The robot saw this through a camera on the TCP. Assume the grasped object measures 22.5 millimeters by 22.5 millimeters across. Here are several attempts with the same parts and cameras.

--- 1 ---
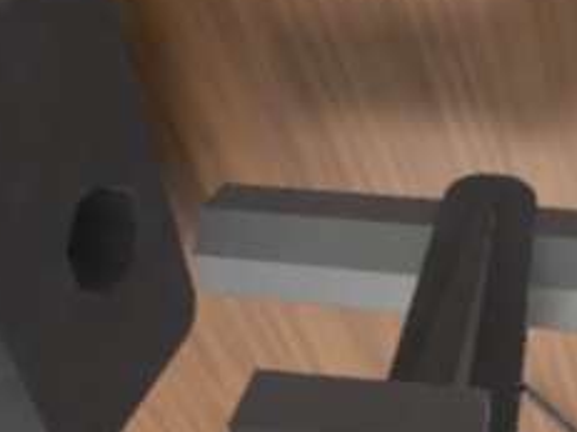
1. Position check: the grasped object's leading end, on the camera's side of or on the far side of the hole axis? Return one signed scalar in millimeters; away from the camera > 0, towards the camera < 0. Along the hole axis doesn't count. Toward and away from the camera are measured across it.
-2
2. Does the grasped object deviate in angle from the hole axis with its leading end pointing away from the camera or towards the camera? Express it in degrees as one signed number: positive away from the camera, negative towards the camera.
4
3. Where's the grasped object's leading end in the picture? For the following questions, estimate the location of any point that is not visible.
(226, 240)
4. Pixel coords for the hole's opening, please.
(108, 238)

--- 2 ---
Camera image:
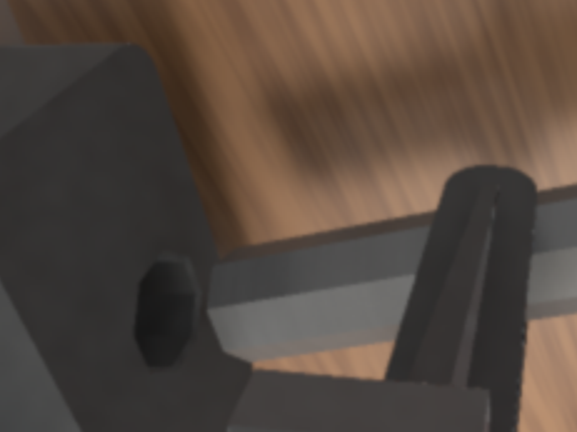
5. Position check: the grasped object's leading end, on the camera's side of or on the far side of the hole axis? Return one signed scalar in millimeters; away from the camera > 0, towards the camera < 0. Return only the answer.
3
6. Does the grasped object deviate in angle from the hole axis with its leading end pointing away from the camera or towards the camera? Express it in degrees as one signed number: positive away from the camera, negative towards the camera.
9
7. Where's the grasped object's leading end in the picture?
(243, 304)
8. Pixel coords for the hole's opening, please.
(170, 312)

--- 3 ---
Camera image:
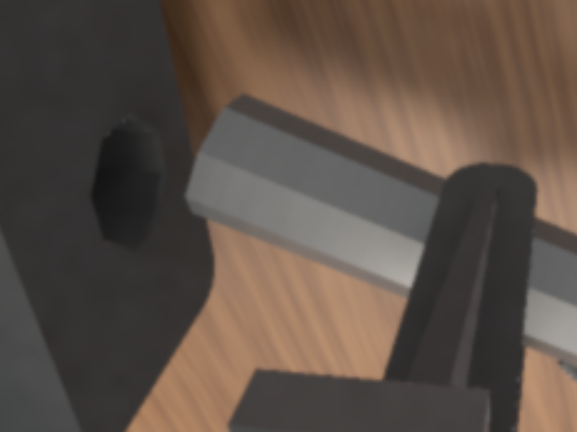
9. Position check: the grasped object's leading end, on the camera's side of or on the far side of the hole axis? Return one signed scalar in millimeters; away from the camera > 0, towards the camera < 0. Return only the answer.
0
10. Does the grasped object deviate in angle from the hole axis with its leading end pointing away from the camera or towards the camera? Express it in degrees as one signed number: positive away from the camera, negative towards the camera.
-9
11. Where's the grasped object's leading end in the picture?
(218, 152)
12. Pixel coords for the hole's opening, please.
(132, 183)

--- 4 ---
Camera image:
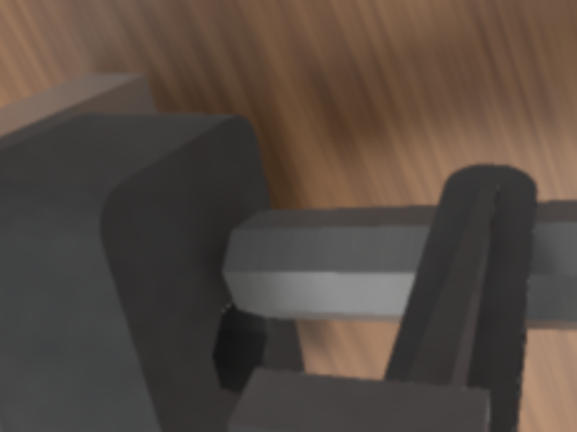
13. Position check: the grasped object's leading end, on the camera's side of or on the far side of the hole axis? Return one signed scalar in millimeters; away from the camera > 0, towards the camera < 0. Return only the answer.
-13
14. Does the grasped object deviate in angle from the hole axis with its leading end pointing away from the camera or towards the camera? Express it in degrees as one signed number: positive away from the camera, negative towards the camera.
14
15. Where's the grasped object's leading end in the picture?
(264, 264)
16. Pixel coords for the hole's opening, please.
(244, 343)

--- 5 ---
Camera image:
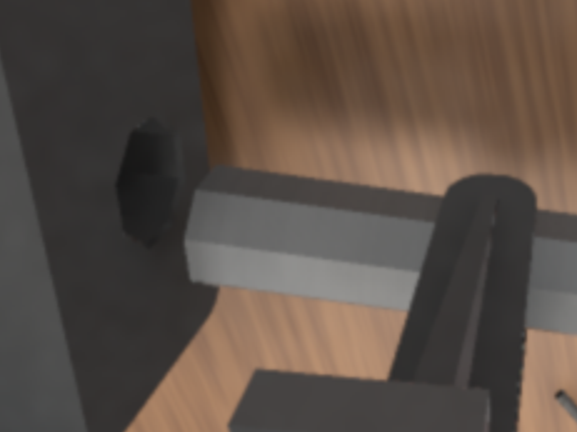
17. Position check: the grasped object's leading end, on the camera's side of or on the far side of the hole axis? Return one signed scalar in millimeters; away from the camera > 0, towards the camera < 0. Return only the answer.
4
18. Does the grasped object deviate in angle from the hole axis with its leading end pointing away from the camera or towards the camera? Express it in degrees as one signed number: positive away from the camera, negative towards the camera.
-1
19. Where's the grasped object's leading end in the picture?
(212, 225)
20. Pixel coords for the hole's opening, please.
(153, 181)

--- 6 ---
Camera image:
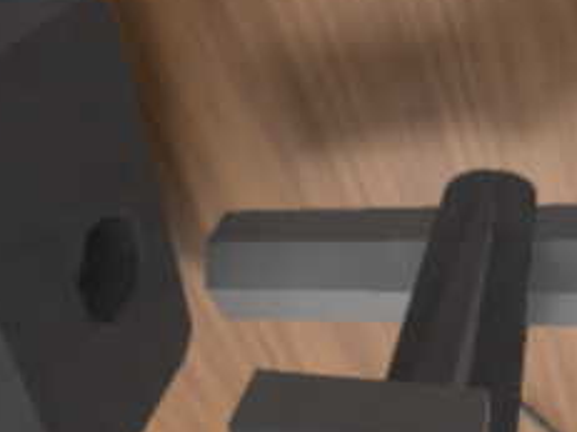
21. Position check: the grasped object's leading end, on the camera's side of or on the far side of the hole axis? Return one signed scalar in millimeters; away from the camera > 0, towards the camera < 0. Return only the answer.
4
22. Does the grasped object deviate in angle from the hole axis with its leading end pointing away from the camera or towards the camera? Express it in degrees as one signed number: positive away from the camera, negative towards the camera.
15
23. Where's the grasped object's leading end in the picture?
(239, 263)
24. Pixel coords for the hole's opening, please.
(114, 267)

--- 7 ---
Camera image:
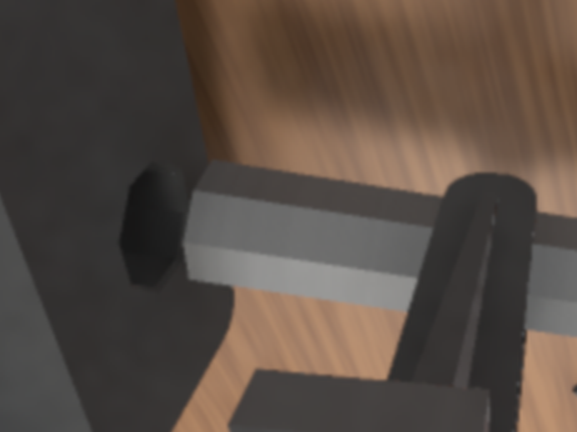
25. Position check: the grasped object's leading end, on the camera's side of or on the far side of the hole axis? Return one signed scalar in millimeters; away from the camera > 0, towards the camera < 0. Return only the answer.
2
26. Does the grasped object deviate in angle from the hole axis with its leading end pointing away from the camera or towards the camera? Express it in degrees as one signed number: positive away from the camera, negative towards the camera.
-6
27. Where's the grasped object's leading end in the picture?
(209, 220)
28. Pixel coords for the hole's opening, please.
(157, 226)

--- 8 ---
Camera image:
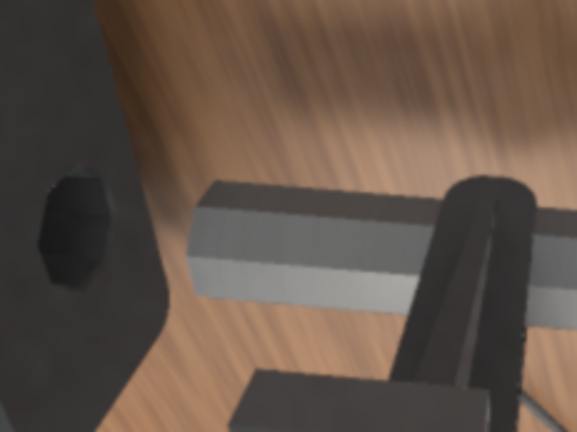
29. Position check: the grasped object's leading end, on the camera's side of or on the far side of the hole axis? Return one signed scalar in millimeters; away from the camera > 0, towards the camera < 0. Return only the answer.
0
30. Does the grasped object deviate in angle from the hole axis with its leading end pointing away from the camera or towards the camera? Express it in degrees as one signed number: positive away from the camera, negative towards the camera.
0
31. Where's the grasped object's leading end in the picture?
(214, 240)
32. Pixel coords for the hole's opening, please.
(81, 228)
